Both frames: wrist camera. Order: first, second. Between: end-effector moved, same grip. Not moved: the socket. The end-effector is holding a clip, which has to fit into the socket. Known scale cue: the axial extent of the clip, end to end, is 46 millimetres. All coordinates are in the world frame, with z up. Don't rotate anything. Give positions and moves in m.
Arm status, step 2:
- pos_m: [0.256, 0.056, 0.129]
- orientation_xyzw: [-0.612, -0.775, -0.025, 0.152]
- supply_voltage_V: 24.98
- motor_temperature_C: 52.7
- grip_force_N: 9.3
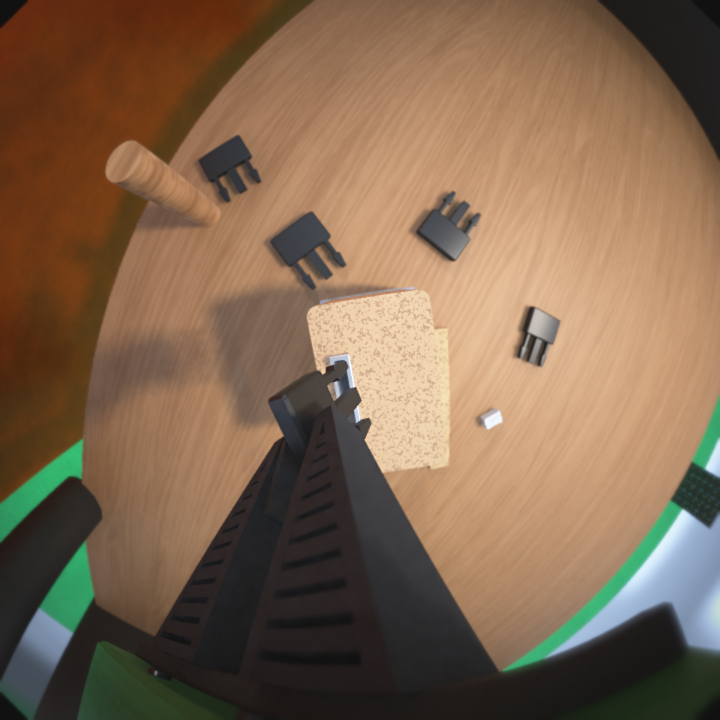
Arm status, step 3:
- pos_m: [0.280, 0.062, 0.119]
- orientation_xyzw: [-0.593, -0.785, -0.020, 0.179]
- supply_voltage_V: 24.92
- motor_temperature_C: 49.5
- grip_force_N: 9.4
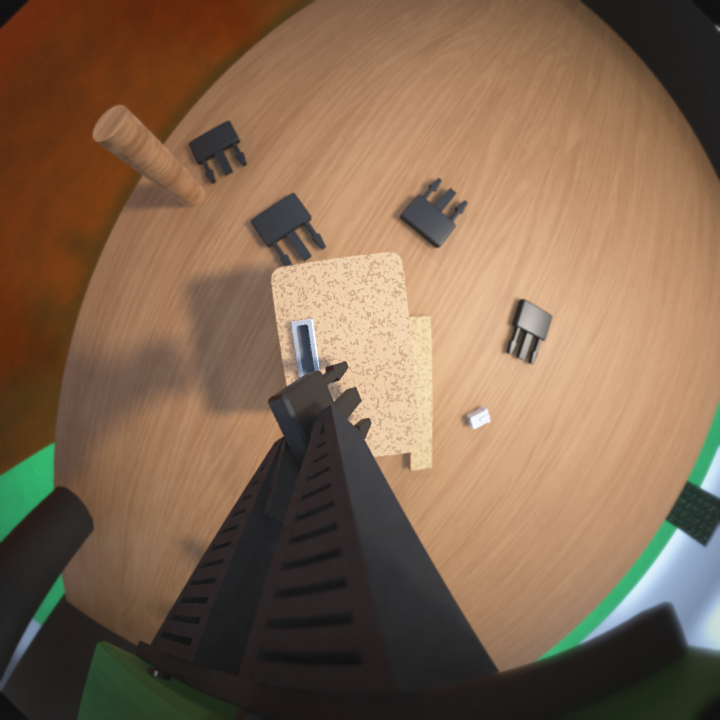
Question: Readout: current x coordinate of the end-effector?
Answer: 0.280 m

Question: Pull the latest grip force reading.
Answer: 9.4 N

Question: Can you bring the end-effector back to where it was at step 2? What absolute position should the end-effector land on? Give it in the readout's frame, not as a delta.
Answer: [0.256, 0.056, 0.129]
